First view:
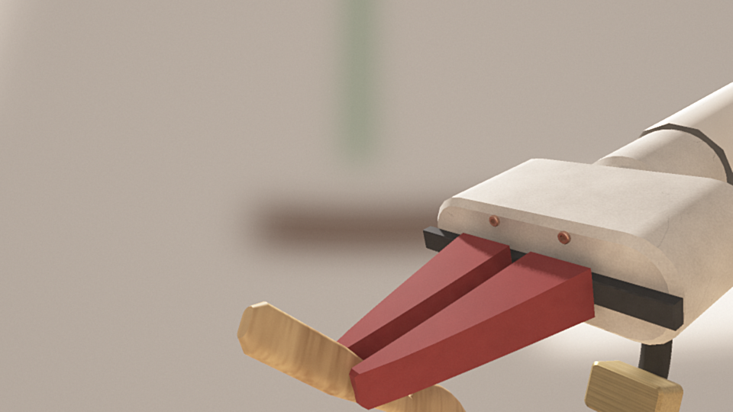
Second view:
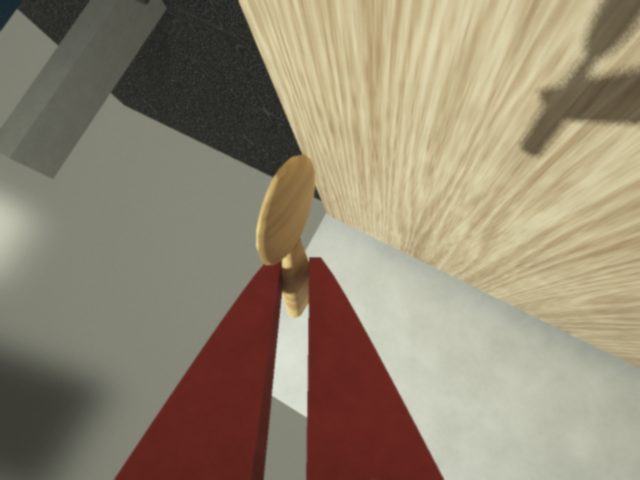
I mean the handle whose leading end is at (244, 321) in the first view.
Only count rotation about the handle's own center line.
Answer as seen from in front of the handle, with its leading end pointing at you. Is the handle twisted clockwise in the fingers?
No

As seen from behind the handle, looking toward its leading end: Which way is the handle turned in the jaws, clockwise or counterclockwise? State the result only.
Clockwise

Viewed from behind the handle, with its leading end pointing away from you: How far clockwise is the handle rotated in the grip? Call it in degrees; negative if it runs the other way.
30
